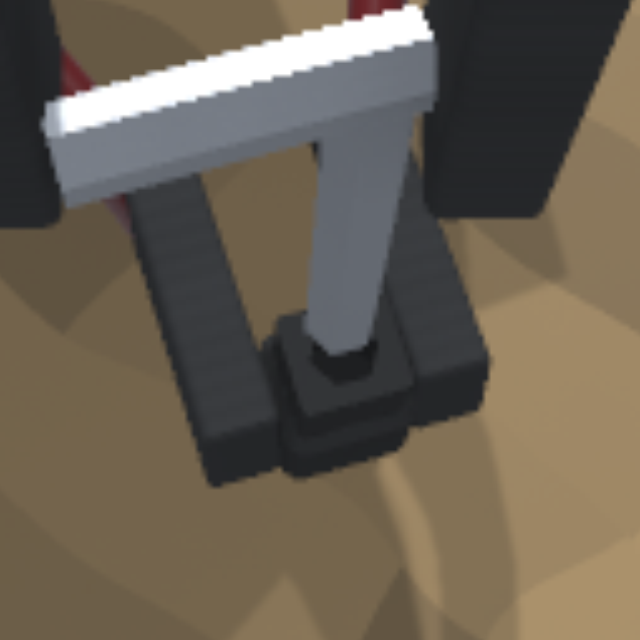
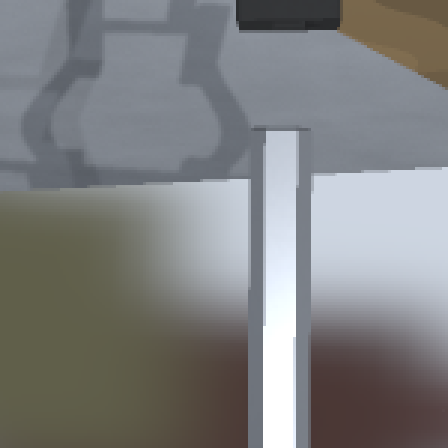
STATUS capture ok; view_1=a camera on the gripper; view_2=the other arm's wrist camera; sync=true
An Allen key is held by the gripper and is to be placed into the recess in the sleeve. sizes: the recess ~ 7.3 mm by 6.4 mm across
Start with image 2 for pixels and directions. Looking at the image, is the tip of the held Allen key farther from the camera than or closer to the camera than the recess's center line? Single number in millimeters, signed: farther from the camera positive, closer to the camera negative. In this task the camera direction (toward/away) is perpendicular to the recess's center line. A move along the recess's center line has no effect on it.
0.1
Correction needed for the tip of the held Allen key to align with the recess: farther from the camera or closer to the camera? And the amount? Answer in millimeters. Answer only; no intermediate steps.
closer, 0.1 mm
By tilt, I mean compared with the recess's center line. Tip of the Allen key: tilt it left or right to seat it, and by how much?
Left by 2°
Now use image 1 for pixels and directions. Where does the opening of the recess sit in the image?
(344, 351)
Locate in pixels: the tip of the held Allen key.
(340, 321)
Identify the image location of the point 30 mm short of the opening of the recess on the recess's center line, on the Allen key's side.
(366, 255)
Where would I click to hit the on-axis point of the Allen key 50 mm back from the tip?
(367, 137)
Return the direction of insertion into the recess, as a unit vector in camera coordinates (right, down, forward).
[0.00, 0.18, 0.98]
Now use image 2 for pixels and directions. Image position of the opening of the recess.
(289, 25)
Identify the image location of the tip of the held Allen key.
(280, 127)
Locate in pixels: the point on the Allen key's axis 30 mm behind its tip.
(278, 389)
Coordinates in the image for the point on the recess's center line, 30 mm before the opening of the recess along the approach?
(295, 289)
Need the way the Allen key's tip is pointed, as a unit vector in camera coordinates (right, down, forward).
[0.01, -1.00, 0.00]
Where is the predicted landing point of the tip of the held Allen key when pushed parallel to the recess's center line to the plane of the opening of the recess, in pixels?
(278, 25)
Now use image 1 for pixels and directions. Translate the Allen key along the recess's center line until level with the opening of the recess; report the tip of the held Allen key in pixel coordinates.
(333, 355)
